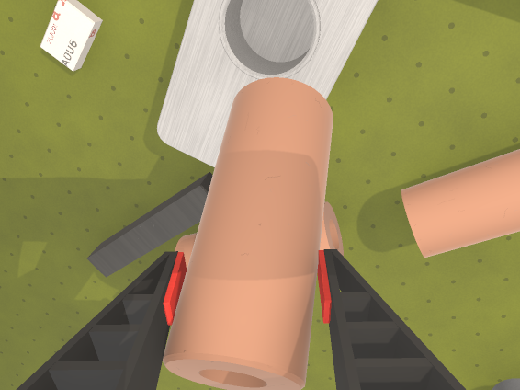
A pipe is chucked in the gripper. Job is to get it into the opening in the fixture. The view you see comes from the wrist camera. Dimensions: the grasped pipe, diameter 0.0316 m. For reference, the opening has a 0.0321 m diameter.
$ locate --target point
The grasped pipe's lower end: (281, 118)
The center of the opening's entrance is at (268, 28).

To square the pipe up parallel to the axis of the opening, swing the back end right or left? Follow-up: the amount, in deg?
left, 1°
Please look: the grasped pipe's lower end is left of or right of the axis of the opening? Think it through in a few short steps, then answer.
Leading end at (281, 118), opening at (268, 28)
Gap along the axis ≈ 32.6 mm
Pushed straight in, it lands at (296, 90)
Its miss has a component of 28.9 px right
Scale that way ≈ 2.73 px/mm
Offset = 28.9 / 2.73 = 10.6 mm
=> right
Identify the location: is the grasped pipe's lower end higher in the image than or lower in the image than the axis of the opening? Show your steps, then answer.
Leading end at (281, 118), opening at (268, 28)
Gap along the axis ≈ 32.6 mm
Pushed straight in, it lands at (296, 90)
Its miss has a component of 60.8 px down in the image
Scale that way ≈ 2.89 px/mm
Offset = 60.8 / 2.89 = 21.0 mm
=> lower
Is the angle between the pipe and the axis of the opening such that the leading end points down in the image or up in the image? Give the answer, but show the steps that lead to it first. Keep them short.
Leading end at (281, 118)
50 mm back along its center line: (254, 262)
If it were straight, that would be at (243, 192)
The difference has a component of 81.9 px down in the image
At about 3.61 px/mm, that's 81.9 / 3.61 = 22.7 mm
Its back end leans asin(22.7 / 50) = 27° that way, so its leading end points up in the image
=> up
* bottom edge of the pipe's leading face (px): (284, 151)
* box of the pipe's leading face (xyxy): [231, 77, 333, 152]
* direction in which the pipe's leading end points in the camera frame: [0.15, -0.85, 0.51]
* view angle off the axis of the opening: 14°
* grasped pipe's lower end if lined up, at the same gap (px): (246, 45)
